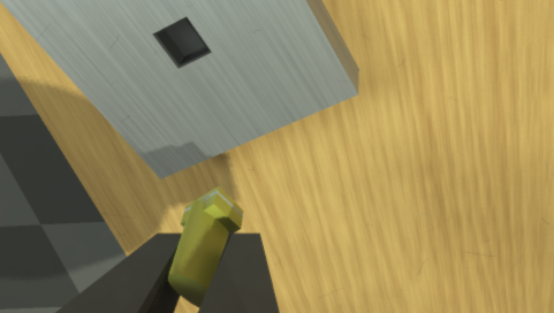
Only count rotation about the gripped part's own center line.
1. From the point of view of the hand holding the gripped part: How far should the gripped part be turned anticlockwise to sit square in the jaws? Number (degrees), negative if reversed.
-31
